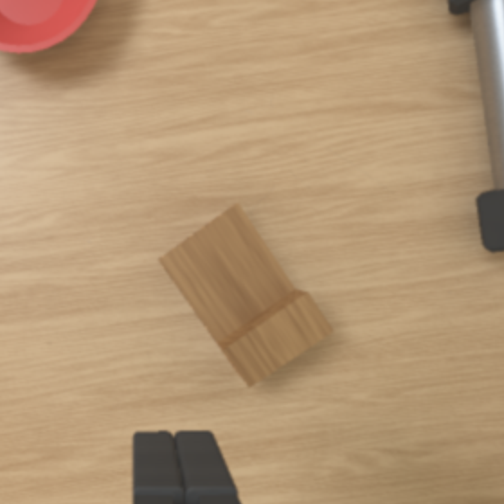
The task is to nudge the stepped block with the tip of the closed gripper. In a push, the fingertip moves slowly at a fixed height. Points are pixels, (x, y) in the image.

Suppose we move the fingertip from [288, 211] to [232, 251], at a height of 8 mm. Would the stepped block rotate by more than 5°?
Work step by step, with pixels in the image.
In the image, it goes mostly left.
The center of mass is at [249, 306].
The push's line passes above the center of mass.
Pushing left, above the center of mass, turns it counterclockwise.
Answer: Yes
